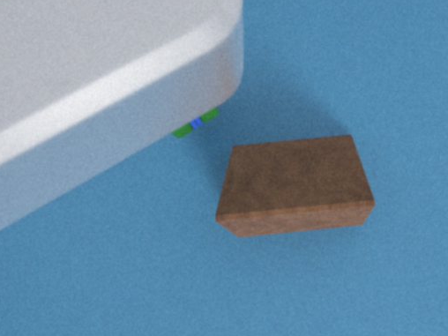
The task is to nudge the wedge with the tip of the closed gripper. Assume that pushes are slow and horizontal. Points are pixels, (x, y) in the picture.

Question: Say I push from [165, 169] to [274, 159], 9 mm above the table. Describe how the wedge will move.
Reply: It slides, and turns clockwise by about 35° (seen from above).
